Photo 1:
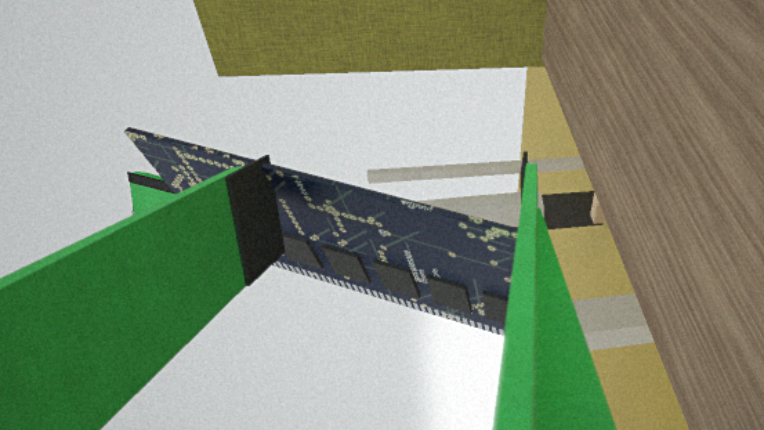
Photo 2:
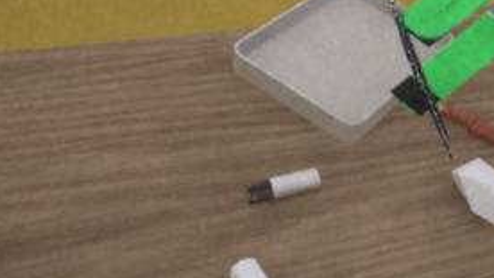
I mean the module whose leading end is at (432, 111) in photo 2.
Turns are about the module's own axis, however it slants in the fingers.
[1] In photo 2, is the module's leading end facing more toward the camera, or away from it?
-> Toward

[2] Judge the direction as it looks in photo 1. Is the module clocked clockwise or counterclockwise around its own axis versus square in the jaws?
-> Clockwise

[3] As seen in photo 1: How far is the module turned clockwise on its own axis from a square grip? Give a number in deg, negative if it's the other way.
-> +18.0
